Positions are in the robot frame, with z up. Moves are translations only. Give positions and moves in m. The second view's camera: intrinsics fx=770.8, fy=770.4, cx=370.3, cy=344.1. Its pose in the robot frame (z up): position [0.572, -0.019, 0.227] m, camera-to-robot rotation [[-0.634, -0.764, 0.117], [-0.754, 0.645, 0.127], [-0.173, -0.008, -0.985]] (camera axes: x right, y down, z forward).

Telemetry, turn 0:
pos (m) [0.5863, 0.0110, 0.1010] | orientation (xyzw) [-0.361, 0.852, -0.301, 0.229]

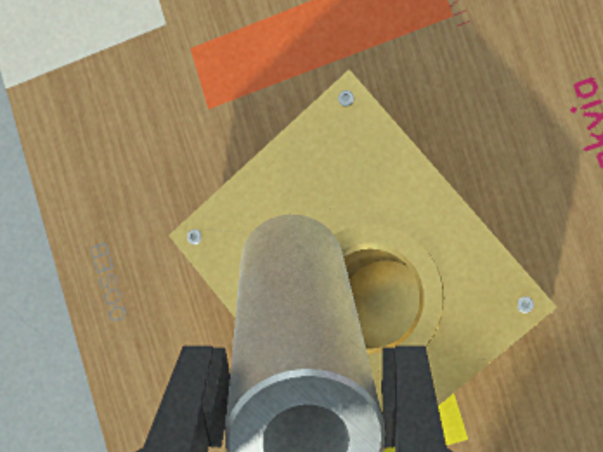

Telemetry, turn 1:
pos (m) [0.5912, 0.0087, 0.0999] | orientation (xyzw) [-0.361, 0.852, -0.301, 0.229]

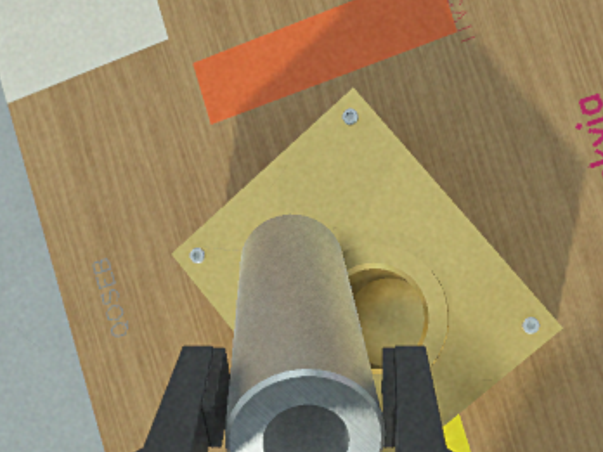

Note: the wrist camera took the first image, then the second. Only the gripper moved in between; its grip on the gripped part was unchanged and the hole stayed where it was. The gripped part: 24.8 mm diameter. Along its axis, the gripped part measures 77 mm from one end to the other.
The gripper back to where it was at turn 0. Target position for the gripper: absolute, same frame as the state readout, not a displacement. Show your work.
Now at [0.5912, 0.0087, 0.0999]
Move by [-0.0049, 0.0023, 0.0011]
x: 0.5912 - 0.0049 = 0.5863
y: 0.0087 + 0.0023 = 0.0110
z: 0.0999 + 0.0011 = 0.1010
Answer: [0.5863, 0.0110, 0.1010]
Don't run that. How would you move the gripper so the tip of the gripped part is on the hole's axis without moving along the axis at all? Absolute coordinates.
[0.5696, 0.0033, 0.0999]
